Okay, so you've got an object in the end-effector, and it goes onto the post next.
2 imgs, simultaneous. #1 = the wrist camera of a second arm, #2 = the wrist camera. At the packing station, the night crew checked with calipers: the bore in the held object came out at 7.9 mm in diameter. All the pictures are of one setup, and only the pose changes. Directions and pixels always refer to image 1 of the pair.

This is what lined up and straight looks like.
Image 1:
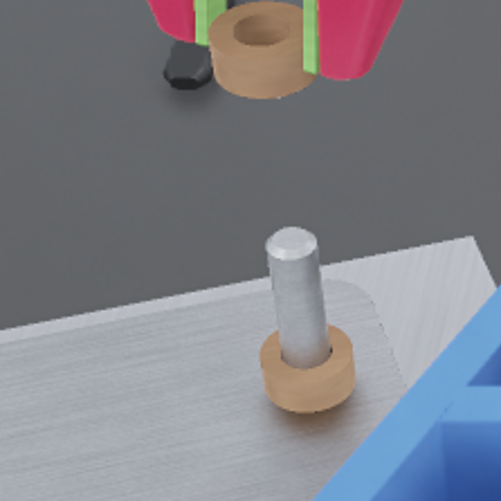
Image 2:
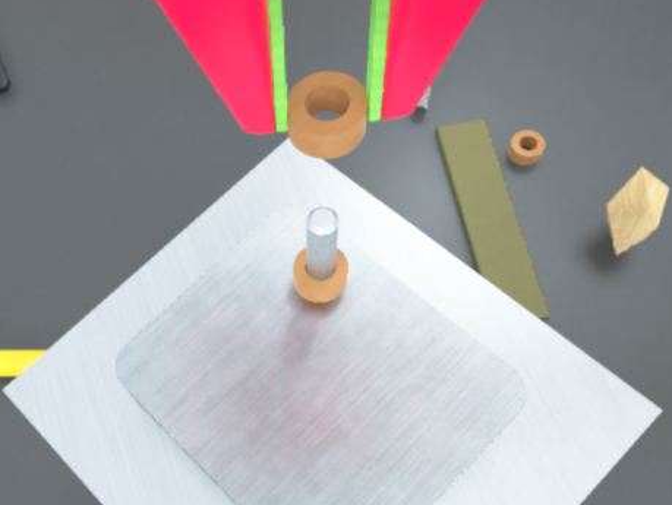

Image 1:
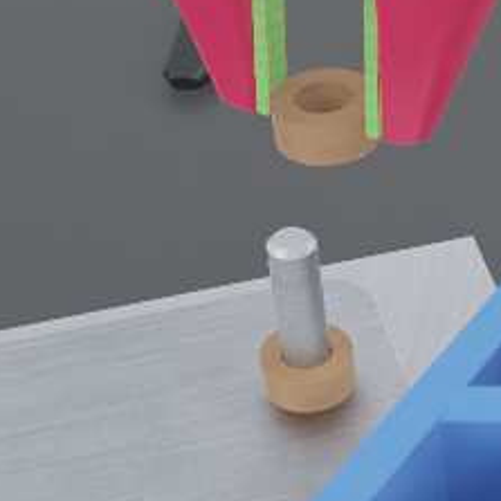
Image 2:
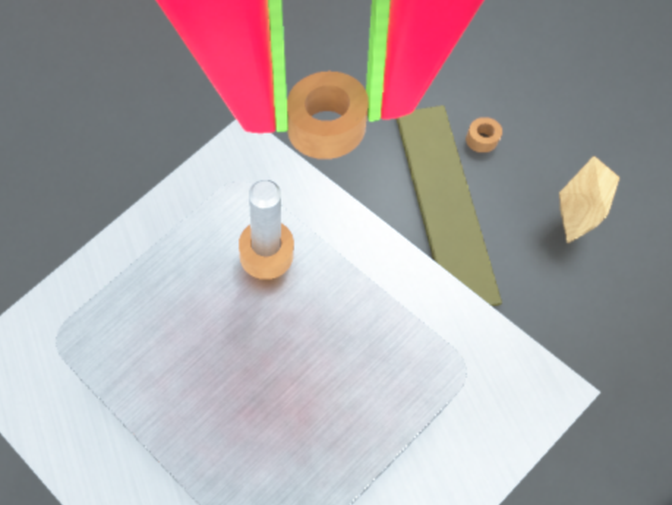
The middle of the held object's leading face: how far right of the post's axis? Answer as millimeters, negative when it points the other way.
7.1
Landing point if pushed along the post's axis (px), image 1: [345, 276]
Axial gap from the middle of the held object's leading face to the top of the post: 24.5 mm

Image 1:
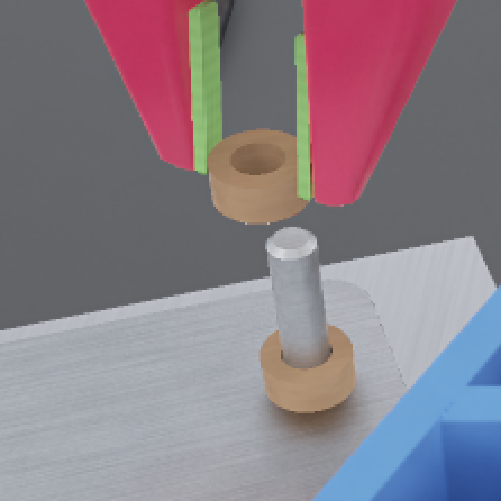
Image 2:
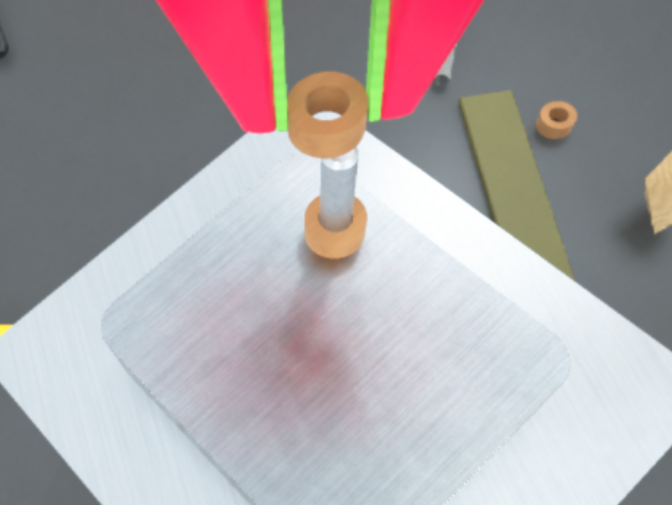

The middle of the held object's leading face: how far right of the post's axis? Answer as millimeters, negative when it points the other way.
-3.0
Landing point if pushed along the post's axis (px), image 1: [269, 237]
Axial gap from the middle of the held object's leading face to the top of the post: 7.8 mm

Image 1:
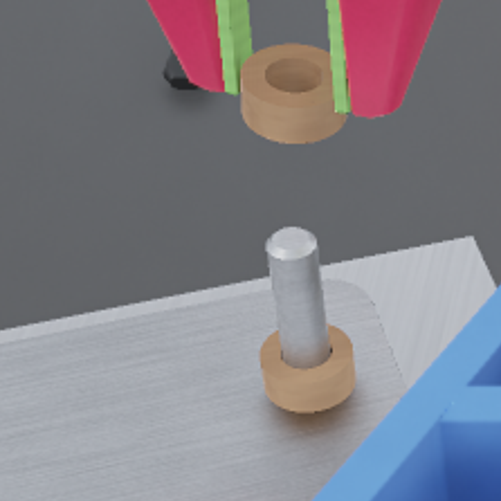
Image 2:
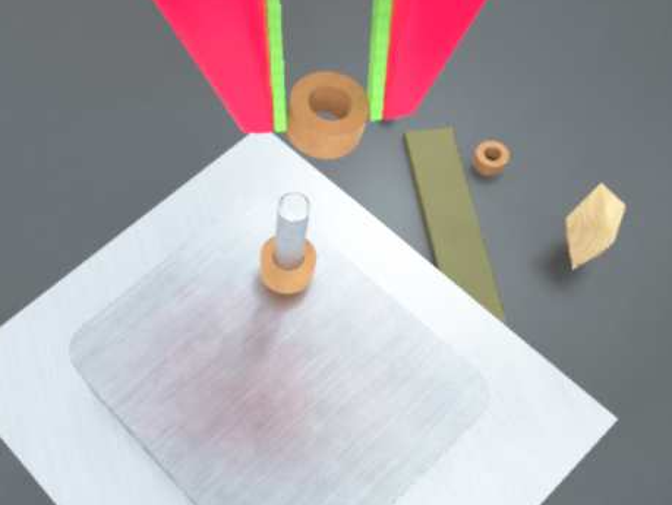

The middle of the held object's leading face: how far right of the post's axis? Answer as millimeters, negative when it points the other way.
2.9
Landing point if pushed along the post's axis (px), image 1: [311, 245]
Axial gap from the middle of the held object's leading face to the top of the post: 23.6 mm

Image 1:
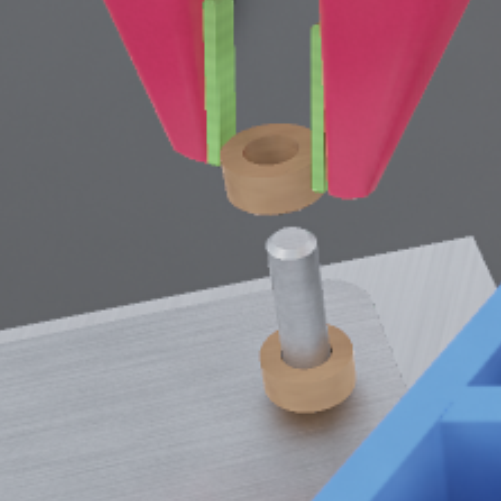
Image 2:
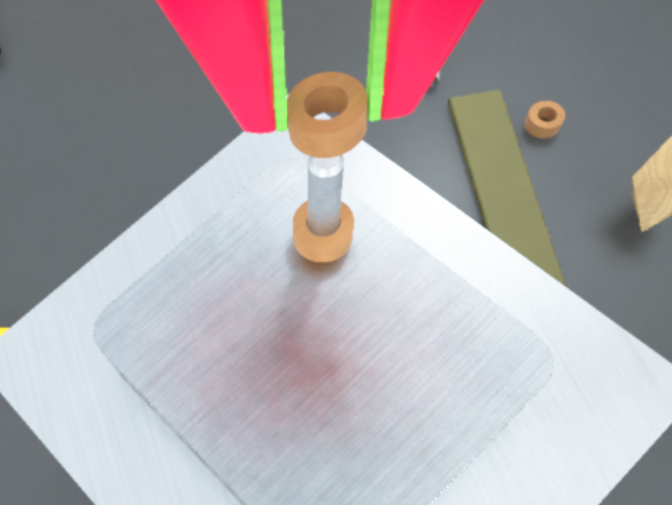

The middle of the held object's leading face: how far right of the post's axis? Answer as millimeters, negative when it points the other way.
-0.8
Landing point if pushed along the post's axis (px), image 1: [285, 243]
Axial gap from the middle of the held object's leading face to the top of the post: 10.1 mm

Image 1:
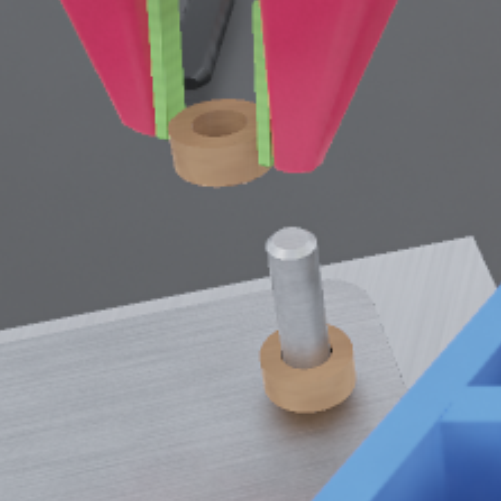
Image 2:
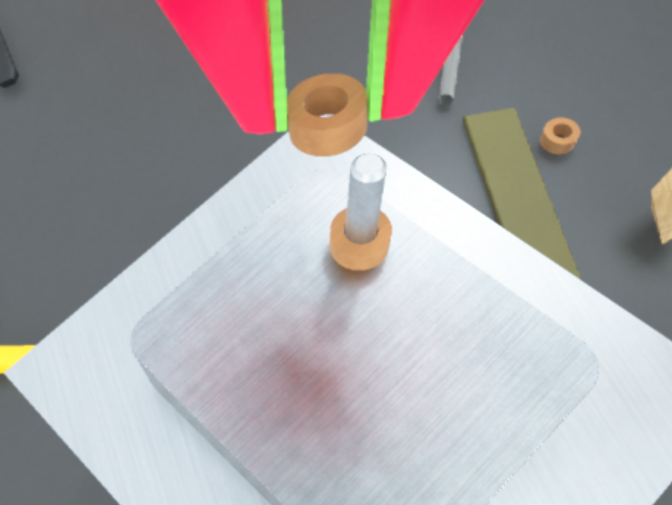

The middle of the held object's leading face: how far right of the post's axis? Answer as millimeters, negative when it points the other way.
-7.6
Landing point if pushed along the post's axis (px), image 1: [236, 227]
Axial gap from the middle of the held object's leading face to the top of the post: 11.8 mm
